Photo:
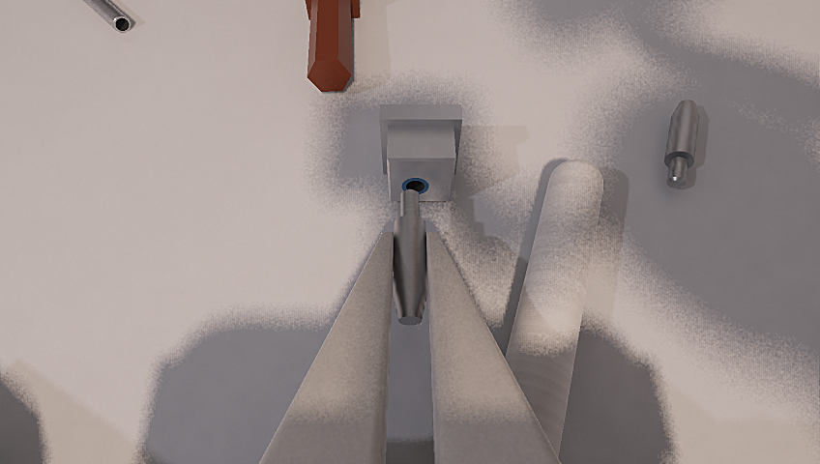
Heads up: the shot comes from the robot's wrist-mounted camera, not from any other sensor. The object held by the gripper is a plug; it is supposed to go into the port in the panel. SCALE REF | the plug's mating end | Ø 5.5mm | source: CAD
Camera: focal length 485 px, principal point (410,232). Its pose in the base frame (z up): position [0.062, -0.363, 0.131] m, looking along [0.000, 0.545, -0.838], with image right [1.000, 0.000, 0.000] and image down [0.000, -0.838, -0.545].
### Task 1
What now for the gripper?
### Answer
Shift the plug 0.16 cm right and 0.58 cm to the far side. Then guide it straight in.
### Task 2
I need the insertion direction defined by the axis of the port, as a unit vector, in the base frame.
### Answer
[0.00, 1.00, 0.00]
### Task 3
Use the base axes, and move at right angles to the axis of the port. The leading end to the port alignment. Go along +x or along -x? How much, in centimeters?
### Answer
0.17 cm +x
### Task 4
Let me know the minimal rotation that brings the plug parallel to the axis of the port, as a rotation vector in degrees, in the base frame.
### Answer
[0, 0, 0]
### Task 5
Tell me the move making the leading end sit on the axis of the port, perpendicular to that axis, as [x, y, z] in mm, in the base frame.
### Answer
[1.7, 0.0, -5.8]
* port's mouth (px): (415,186)
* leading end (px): (409,193)
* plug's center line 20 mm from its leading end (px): (409,251)
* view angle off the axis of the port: 52 degrees
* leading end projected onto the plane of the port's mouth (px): (409,174)
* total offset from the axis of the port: 0.60 cm
